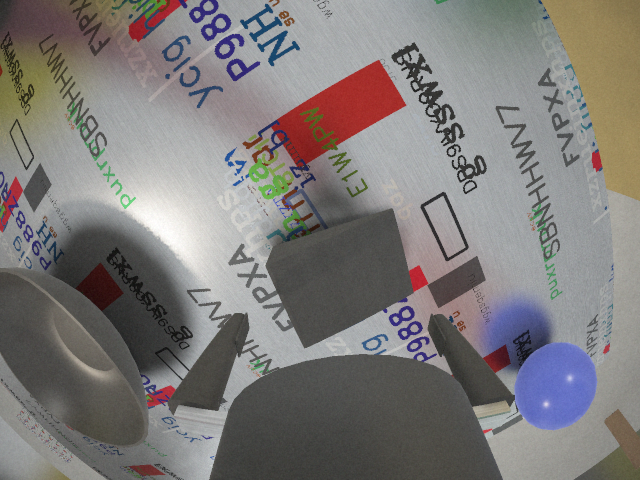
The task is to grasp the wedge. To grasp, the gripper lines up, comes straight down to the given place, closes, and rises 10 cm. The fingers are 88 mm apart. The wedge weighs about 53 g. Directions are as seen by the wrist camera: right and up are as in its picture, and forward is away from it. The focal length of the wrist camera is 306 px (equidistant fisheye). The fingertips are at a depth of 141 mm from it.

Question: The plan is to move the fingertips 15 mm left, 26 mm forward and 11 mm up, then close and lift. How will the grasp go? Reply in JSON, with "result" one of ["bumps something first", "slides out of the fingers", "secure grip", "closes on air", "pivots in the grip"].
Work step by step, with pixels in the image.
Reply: Open fingertips: (233, 289) and (389, 292)
Their height above the table: 16 mm
Way in: clear.
The fingers overlap it by 10 mm from their tips.
They meet a corner or a slope.
That's too steep for friction to hold.
Answer: {"result": "slides out of the fingers"}
